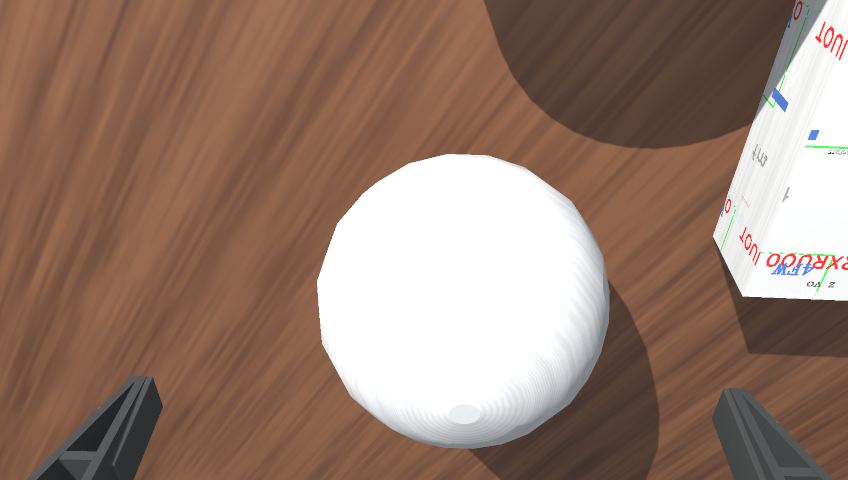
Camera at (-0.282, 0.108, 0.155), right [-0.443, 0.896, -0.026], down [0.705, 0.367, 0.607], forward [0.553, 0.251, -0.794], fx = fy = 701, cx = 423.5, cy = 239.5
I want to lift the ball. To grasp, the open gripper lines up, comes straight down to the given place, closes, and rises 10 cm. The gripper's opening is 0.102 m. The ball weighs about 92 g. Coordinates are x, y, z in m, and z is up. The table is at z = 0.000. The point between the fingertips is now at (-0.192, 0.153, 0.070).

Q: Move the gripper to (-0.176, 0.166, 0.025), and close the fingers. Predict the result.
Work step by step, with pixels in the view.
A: Open fingertips: (255, 305) and (662, 313)
Their height above the table: 0.025 m
Way in: clear.
The fingers overlap it by 0.040 m from their tips.
Width at the pads: 0.064 m
Once gripped, the pads press on it about 20° from head-on.
Weight: about 92 g
Center of mass: (461, 298), 0.011 m horizontally from the middle of where it's gripped
The pads can hold that.
Answer: It's held firmly, and lifts cleanly.

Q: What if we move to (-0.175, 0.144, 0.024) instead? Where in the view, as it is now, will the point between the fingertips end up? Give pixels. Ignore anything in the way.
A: (372, 277)

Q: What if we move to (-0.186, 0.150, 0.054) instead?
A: (410, 346)

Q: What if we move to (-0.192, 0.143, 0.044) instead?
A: (394, 283)

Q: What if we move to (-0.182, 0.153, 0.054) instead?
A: (414, 365)

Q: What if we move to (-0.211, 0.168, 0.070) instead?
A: (565, 359)

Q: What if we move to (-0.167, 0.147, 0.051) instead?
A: (363, 387)

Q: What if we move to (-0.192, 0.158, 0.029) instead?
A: (456, 262)
